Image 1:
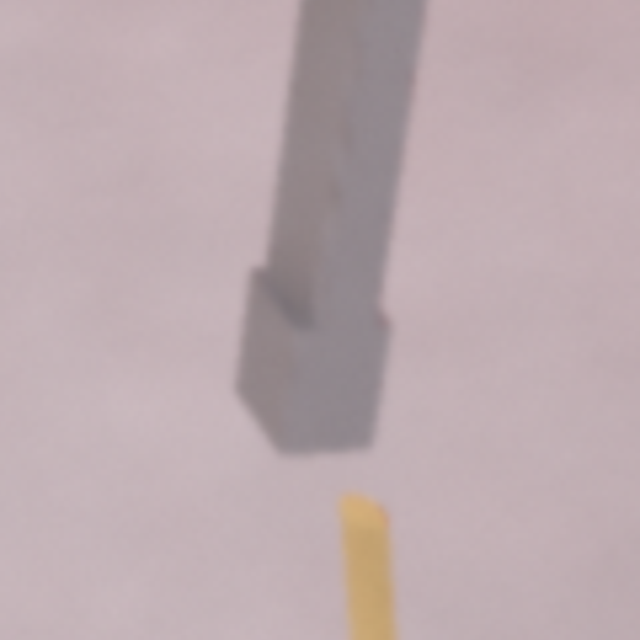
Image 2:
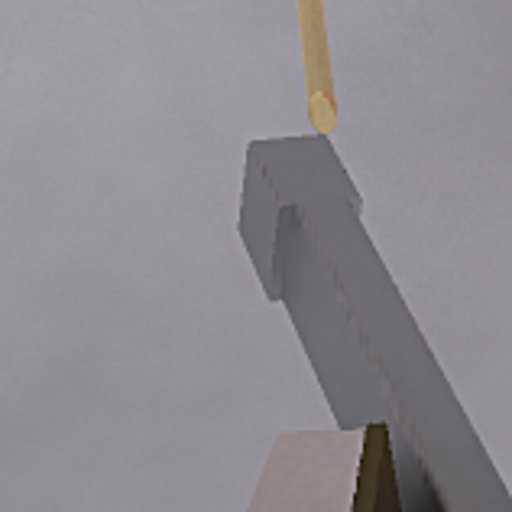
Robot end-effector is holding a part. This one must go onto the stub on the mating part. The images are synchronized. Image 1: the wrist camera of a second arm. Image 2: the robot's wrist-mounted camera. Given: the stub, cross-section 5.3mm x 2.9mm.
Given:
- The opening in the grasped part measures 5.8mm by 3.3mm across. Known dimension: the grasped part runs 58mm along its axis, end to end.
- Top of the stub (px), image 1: (363, 508)
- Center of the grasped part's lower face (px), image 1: (302, 421)
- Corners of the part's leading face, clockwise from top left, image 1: (231, 392), (325, 385), (375, 451), (278, 459)
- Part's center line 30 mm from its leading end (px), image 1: (356, 42)
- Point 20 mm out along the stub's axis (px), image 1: (348, 293)
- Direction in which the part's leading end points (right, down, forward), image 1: [-0.15, 0.82, 0.55]
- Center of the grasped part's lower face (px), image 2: (281, 181)
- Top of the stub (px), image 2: (323, 114)
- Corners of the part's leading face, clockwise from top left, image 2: (247, 139), (327, 131), (315, 222), (236, 232)
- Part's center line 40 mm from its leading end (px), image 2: (436, 495)
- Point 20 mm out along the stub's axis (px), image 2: (338, 247)
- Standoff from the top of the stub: 0.0102 m
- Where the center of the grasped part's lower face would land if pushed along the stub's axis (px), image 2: (277, 117)
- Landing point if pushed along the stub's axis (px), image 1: (312, 528)
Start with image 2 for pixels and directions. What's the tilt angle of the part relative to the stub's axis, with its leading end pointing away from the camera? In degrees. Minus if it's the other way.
1
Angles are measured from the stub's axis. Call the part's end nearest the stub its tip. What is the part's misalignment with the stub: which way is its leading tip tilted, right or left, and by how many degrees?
Left, 14 degrees
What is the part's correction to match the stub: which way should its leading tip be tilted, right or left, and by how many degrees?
Right, 14 degrees
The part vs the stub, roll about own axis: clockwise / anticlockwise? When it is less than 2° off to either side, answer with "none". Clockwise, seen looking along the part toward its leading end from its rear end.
Clockwise
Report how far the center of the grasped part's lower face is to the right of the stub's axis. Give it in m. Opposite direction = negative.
-0.0045
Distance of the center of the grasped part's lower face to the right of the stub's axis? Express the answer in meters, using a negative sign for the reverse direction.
-0.0045
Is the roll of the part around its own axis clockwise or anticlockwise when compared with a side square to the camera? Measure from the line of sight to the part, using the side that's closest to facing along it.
Clockwise
